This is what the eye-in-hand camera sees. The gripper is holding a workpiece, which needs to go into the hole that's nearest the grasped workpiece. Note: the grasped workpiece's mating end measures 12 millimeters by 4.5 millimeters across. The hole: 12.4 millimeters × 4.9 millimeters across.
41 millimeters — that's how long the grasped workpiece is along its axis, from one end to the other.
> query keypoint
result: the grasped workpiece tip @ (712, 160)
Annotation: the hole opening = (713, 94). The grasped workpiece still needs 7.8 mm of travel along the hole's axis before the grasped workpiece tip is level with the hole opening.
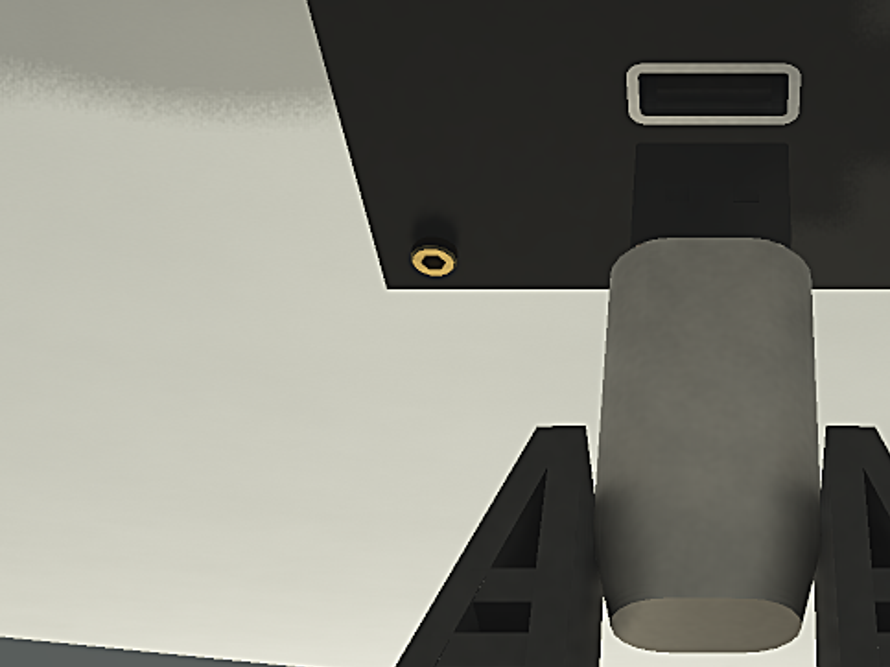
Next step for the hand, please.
It's lined up and straight, so push it straight in.

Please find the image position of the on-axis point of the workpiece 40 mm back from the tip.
(706, 618)

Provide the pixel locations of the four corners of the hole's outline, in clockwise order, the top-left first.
(637, 72), (789, 72), (787, 115), (640, 115)

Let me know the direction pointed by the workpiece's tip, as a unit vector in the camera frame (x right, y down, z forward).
[0.00, -0.77, 0.64]

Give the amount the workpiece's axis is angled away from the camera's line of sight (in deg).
46 degrees

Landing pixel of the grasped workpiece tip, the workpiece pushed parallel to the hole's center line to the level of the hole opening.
(713, 93)
